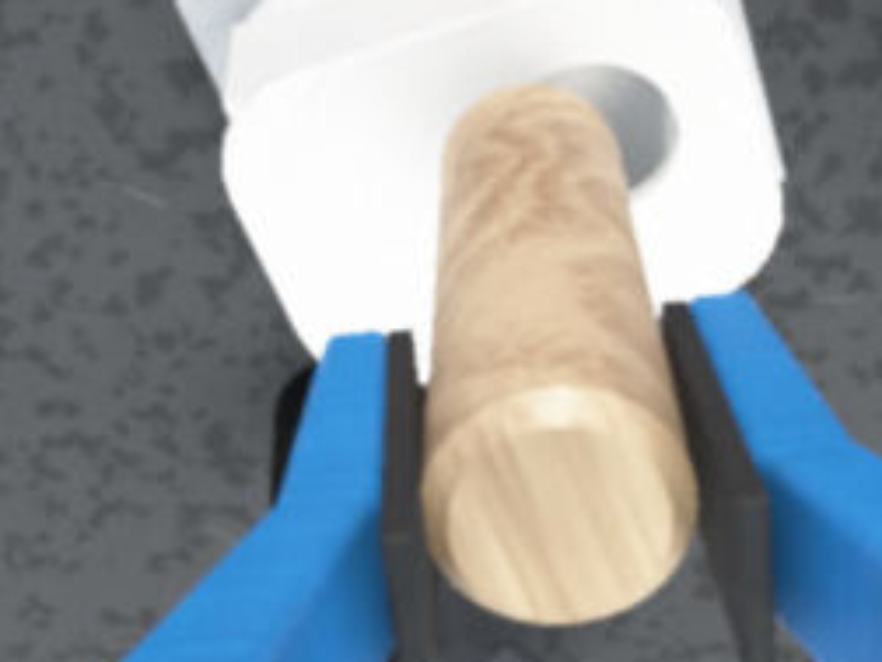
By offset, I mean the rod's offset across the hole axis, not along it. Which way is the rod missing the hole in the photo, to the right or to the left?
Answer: It's missing it to the left.

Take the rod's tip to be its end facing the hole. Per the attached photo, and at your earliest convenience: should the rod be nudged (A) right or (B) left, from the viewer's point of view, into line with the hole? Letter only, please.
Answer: A

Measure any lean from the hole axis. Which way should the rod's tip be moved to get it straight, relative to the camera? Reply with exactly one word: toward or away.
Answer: toward
